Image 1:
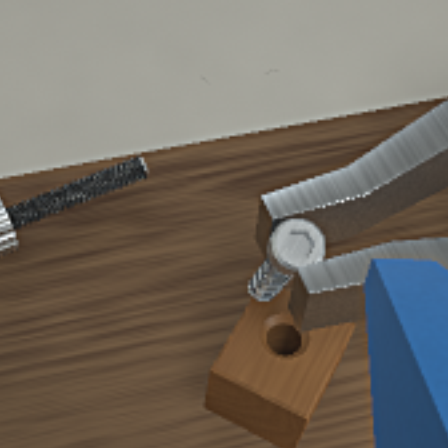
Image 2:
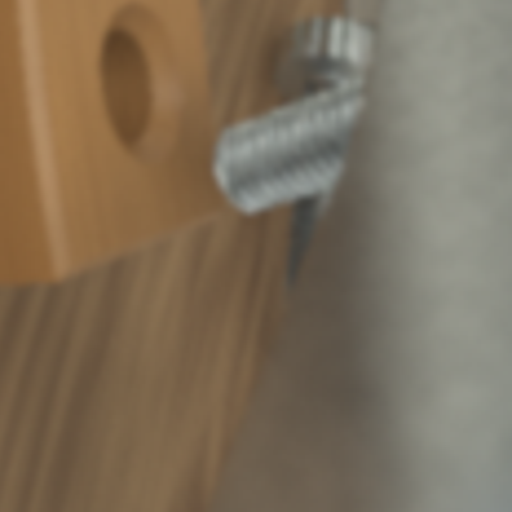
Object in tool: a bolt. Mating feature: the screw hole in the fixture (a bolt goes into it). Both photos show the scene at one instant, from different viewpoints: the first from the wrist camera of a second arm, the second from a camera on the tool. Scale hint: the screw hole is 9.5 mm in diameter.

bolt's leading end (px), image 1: [263, 287]
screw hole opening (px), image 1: [284, 336]
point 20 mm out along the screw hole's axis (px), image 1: [296, 299]
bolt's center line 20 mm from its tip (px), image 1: [279, 268]
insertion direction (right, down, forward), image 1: [0.00, 0.50, 0.87]
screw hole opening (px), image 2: [143, 82]
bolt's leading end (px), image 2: [240, 170]
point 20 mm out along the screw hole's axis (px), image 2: [374, 50]
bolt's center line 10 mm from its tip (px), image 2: [328, 139]
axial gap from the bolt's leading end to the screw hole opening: 2.5 mm
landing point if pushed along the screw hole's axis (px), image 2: [215, 172]
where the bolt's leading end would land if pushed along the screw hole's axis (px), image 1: [262, 292]

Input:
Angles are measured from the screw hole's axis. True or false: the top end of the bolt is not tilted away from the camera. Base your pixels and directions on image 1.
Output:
True

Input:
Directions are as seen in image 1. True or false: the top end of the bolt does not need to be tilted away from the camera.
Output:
False

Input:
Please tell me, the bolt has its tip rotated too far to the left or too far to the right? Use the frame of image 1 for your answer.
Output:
Too far to the left.

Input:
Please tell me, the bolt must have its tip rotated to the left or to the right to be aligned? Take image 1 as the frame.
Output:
To the right.

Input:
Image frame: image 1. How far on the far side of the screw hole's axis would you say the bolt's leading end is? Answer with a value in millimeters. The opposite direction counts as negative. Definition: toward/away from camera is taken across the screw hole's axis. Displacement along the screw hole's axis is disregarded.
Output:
+11.0

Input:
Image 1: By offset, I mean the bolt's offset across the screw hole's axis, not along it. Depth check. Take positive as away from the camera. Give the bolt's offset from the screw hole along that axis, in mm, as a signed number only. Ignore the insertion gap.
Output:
+11.0

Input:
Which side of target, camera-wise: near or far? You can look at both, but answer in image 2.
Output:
Far.

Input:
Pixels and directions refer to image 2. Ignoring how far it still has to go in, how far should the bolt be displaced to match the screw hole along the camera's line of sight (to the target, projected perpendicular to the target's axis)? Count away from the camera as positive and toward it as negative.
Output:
-11.2 mm
